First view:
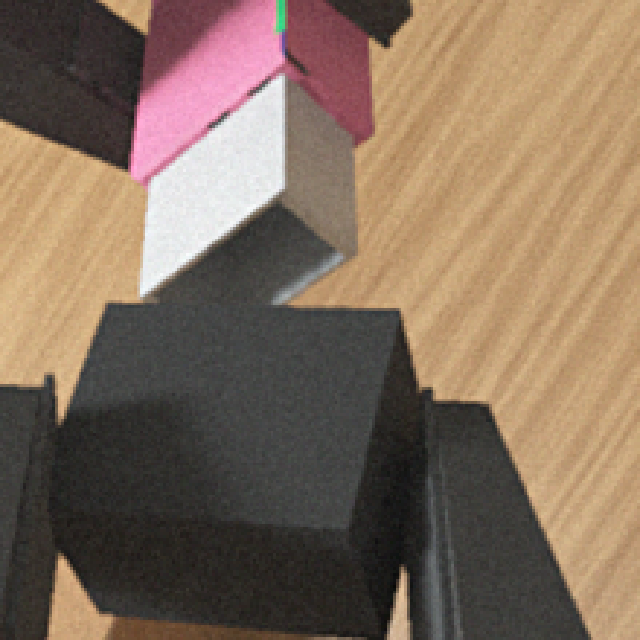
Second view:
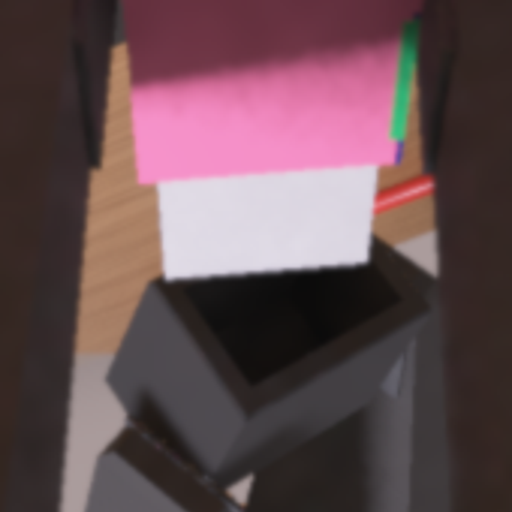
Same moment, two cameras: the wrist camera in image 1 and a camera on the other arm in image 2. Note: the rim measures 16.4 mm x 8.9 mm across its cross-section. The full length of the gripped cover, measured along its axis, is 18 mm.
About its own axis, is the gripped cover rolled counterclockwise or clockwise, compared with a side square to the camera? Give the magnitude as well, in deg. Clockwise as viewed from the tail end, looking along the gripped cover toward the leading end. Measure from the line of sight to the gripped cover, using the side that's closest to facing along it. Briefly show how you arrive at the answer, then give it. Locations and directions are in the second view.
Across its leading end, its midline runs from (247, 230) to (344, 362)
Square to the camera, that would run from (223, 251) to (367, 339)
So it's rolled about 26° counterclockwise
Answer: 26 deg counterclockwise

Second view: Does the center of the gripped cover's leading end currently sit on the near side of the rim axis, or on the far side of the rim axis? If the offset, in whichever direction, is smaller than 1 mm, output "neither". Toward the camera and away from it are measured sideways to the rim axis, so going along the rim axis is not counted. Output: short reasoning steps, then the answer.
The second view: leading end at (294, 294), rim at (261, 221)
The first view: leading end at (272, 367), rim at (246, 276)
Let g be the gap along the axis, d the offset away from the second view's camera, and s the offset to the right in the second view
s ≈ 3.1 mm
In the second view it looks 6.3 mm out along the axis: 0.51 g - 0.86 d + 0.02 s = 6.3
In the first view it looks 6.7 mm out along the axis: 0.64 g + 0.46 d - 0.61 s = 6.7
Solving: g = 13.1 mm, d = 0.5 mm
Answer: neither

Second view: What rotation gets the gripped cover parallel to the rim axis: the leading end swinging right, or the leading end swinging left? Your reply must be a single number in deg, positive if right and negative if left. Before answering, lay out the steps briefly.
Leading end at (294, 294)
10 mm back along its center line: (263, 349)
If it were straight, that would be at (292, 346)
The difference has a component of 28.7 px left
At about 10.67 px/mm, that's 28.7 / 10.67 = 2.7 mm
Its tail end leans asin(2.7 / 10) = 16° that way, so its leading end points right
Answer: -16

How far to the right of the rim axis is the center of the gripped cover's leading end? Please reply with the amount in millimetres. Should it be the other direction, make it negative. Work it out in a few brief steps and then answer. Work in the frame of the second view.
Leading end at (294, 294), rim at (261, 221)
Gap along the axis ≈ 13.1 mm
Pushed straight on, it lands at (298, 219)
Its miss has a component of 37.6 px right
Scale that way ≈ 12.05 px/mm
Offset = 37.6 / 12.05 = 3.1 mm
Answer: 3.1

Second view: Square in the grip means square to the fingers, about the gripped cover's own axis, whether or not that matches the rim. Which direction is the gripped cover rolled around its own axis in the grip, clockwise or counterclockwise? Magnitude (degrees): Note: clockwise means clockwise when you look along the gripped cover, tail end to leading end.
16 deg counterclockwise

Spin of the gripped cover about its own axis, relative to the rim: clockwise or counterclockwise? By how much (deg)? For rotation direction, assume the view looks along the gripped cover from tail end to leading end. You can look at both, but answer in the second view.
31 deg clockwise

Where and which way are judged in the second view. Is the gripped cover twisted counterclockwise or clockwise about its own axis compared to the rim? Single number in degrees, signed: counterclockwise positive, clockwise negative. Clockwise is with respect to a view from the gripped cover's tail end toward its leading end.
-31

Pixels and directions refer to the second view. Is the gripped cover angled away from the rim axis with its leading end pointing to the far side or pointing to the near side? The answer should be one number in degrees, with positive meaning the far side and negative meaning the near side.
4

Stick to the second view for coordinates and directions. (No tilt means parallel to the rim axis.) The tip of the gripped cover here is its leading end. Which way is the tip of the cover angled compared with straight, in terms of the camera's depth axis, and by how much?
Away from the camera, 4°

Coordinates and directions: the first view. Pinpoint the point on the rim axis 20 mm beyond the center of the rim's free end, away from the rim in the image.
(240, 454)

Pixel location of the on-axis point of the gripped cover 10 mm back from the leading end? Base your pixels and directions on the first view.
(240, 476)

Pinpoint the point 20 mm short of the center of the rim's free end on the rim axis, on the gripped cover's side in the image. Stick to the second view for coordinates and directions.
(259, 333)

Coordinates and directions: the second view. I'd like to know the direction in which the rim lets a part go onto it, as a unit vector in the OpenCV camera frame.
[0.01, -0.66, -0.75]

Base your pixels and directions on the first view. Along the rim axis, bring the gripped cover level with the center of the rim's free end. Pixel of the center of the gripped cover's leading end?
(274, 256)
